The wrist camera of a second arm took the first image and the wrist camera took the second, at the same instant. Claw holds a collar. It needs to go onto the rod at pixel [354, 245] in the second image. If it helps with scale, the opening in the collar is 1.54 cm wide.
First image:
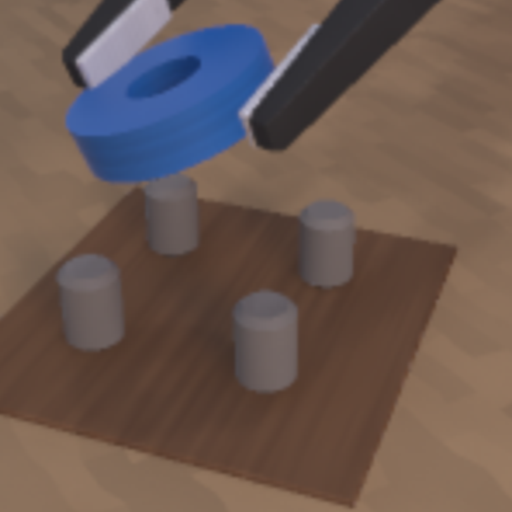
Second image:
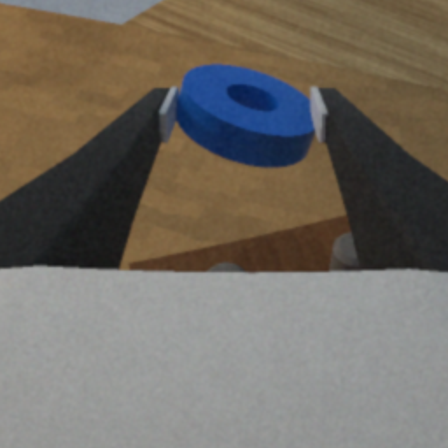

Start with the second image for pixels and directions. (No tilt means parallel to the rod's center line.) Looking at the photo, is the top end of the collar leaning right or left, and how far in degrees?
Right, 15°
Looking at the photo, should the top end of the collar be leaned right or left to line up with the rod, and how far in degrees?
Left, 15°
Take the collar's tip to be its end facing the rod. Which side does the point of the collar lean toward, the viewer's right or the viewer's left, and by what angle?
The viewer's left, 15°
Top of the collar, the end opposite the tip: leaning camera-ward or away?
Away
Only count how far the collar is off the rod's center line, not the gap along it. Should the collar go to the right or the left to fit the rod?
It should go to the right.
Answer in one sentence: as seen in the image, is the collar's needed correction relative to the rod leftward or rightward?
Its needed correction is rightward.
